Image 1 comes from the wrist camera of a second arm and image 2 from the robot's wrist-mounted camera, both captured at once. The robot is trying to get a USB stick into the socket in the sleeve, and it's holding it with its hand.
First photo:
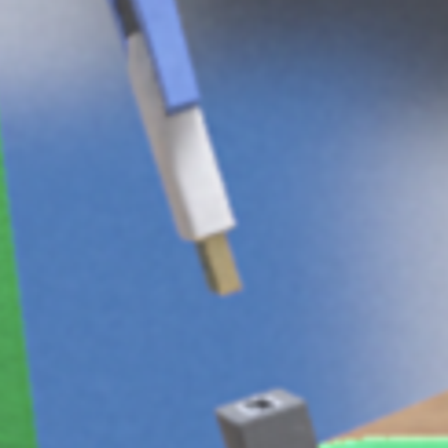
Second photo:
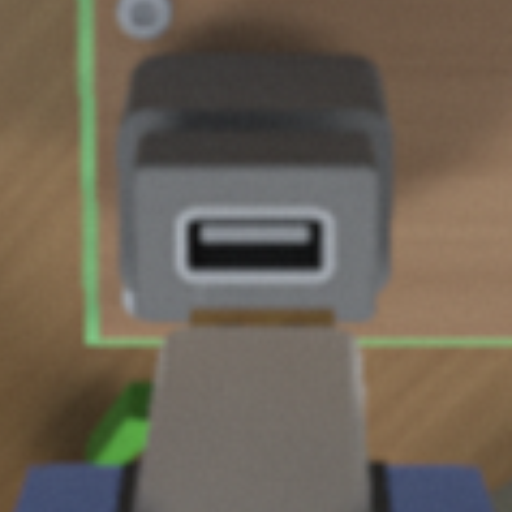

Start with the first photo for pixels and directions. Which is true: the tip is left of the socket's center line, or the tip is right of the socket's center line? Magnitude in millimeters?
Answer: Right, 0.1 mm
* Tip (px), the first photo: (225, 290)
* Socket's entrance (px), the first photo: (258, 405)
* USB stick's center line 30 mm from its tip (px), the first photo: (180, 145)
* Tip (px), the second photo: (262, 333)
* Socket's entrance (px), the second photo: (255, 245)
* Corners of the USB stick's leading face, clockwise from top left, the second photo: (190, 306), (335, 307), (335, 359), (190, 358)
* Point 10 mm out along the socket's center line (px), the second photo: (255, 278)
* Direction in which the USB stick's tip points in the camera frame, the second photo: [0.02, -0.30, 0.96]
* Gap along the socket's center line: 24.3 mm
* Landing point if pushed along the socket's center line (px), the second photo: (262, 247)
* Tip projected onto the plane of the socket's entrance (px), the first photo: (258, 404)
